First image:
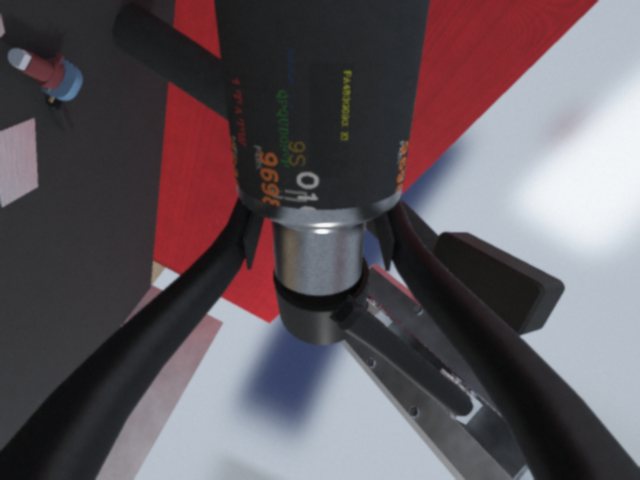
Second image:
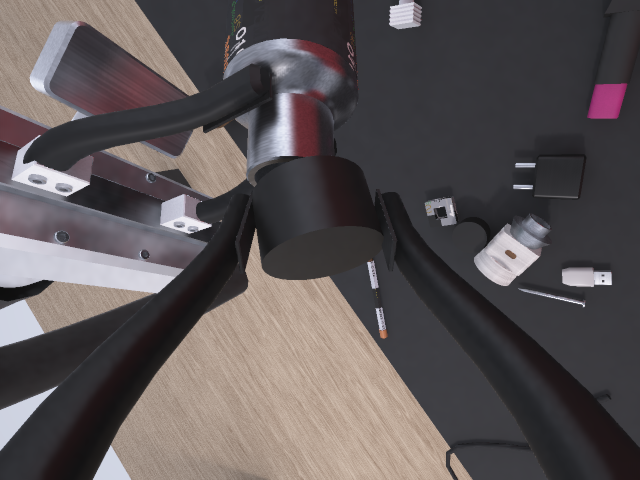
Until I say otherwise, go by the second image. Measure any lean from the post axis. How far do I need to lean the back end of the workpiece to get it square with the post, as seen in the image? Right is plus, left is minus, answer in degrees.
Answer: -10°

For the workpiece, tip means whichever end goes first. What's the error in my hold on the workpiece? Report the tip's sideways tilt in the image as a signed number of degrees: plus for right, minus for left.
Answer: -10°

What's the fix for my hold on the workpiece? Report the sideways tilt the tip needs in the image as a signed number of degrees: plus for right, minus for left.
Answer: 10°

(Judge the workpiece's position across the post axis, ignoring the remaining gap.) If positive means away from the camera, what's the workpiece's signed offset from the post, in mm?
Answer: -4.7 mm

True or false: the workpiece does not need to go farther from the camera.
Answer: False

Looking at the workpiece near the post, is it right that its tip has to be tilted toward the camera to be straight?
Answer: Yes

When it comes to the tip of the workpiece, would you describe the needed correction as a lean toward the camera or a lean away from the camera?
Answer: Toward

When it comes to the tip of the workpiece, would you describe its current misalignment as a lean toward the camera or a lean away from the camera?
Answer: Away

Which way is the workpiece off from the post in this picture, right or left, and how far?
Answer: Right, 5.2 mm
